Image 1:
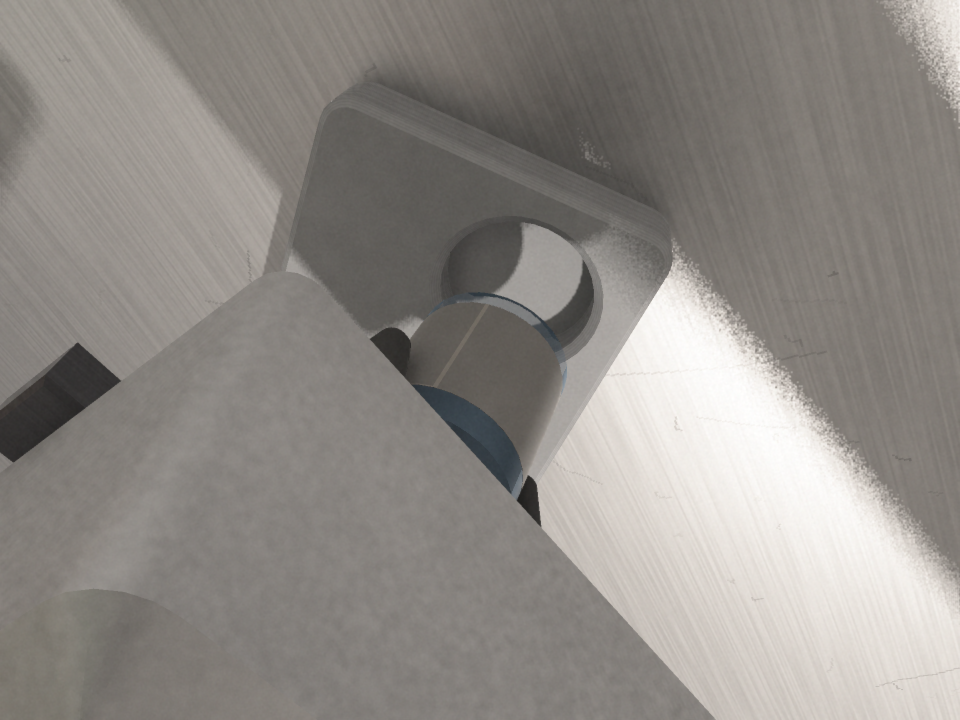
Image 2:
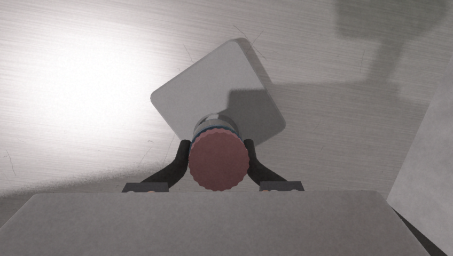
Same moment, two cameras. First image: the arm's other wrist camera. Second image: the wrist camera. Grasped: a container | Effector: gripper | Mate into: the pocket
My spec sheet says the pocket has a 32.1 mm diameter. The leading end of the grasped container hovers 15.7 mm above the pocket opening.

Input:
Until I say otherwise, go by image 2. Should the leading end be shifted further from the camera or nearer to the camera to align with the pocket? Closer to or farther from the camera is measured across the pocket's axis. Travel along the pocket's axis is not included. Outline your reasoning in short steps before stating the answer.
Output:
Image 2: leading end at (214, 140), pocket at (217, 136)
Image 1: leading end at (495, 353), pocket at (514, 298)
Let g be the gap along the axis, d the offset away from image 2's camera, and s the offset to the right in image 2
s ≈ -2.0 mm
In image 2 it looks 2.6 mm out along the axis: 0.35 g + 0.94 d + 0.02 s = 2.6
In image 1 it looks 10.9 mm out along the axis: 0.5 g - 0.66 d - 0.57 s = 10.9
Solving: g = 15.6 mm, d = -3.0 mm
So: further

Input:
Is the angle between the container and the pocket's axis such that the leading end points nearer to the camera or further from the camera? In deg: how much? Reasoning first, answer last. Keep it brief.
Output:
Leading end at (214, 140)
30 mm back along its center line: (217, 151)
If it were straight, that would be at (214, 160)
The difference has a component of 8.6 px nearer to the camera
At about 1.69 px/mm, that's 8.6 / 1.69 = 5.1 mm
Its back end leans asin(5.1 / 30) = 10° that way, so its leading end points further from the camera
So: 10° further

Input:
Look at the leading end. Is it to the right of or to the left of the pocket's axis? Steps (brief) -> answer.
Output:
Leading end at (214, 140), pocket at (217, 136)
Gap along the axis ≈ 15.7 mm
Pushed straight in, it lands at (214, 132)
Its miss has a component of 2.7 px to the left
Scale that way ≈ 1.36 px/mm
Offset = 2.7 / 1.36 = 2.0 mm
So: left

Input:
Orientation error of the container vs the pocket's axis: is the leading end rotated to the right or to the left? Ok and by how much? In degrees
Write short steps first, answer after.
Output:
Leading end at (214, 140)
30 mm back along its center line: (217, 151)
If it were straight, that would be at (214, 160)
The difference has a component of 2.4 px to the right
At about 1.87 px/mm, that's 2.4 / 1.87 = 1.3 mm
Its back end leans asin(1.3 / 30) = 2° that way, so its leading end points to the left
So: 2° left
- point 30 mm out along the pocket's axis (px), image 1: (489, 382)
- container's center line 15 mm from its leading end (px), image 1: (467, 401)
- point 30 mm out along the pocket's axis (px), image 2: (218, 153)
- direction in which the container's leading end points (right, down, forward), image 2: [-0.10, -0.15, 0.98]
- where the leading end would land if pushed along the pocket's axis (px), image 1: (507, 312)

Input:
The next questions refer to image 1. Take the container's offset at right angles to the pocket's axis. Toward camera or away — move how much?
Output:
3.7 mm toward the camera.

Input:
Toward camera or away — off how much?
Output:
3.7 mm away from the camera.

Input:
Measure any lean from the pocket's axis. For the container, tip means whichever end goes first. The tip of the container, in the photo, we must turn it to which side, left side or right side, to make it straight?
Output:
left

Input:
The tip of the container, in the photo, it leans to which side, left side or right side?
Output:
right
